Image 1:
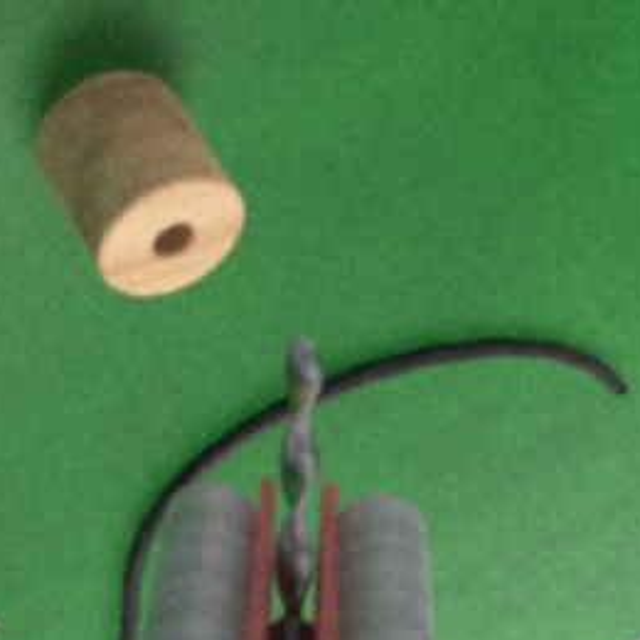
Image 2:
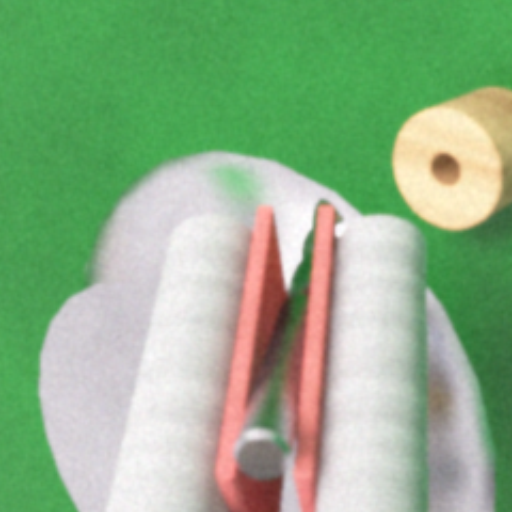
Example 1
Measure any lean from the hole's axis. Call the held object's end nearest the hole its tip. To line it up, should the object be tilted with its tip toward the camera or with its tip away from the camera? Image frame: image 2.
Tilt it 29° with its tip toward the camera.
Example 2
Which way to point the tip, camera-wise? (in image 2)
Toward the camera.
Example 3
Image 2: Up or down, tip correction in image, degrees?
Down 15°
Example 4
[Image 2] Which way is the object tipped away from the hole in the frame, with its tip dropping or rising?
rising
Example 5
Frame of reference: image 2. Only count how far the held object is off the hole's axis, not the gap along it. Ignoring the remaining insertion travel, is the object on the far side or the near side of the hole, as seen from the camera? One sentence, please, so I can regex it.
It is on the far side.
